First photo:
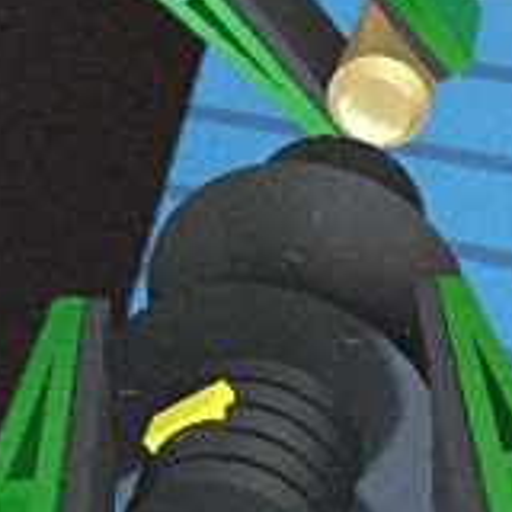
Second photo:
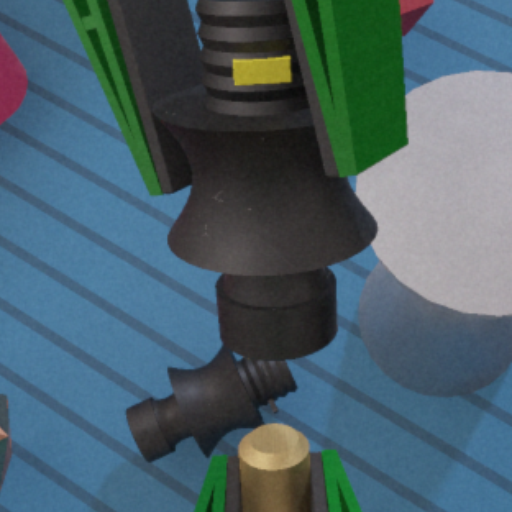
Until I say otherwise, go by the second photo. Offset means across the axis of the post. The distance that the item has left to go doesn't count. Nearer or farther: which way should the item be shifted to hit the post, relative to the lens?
Nearer
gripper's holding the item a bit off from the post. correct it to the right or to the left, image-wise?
to the left
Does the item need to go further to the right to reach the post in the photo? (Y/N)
N
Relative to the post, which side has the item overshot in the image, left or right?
Right
